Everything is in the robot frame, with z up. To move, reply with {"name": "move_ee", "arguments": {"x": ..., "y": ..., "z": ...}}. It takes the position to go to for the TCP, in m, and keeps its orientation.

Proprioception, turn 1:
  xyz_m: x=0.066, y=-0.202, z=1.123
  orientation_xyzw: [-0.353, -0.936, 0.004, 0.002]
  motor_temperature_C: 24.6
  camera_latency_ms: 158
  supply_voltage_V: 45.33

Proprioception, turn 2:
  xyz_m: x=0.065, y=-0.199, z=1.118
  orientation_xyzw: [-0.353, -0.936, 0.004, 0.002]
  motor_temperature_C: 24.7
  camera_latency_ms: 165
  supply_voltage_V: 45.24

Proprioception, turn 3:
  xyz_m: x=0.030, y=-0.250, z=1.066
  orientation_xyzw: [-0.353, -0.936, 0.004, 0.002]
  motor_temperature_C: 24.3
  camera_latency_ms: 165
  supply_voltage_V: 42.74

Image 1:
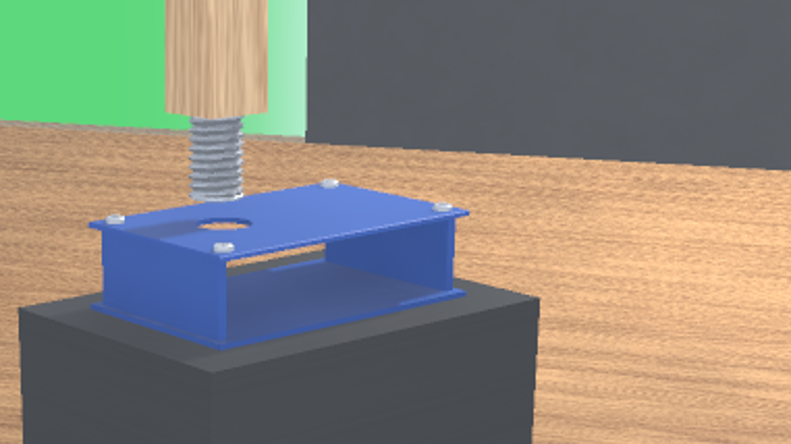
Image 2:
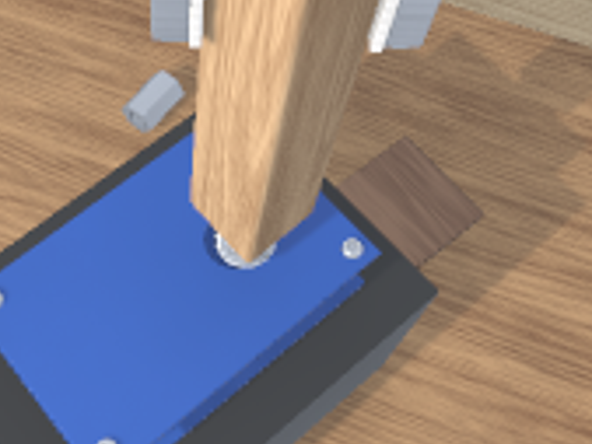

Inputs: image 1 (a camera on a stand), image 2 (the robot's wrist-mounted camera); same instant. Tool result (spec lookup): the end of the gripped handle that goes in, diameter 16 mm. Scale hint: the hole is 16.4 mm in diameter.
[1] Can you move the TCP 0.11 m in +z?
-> {"name": "move_ee", "arguments": {"x": 0.030, "y": -0.250, "z": 1.176}}

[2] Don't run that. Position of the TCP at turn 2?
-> x=0.065, y=-0.199, z=1.118
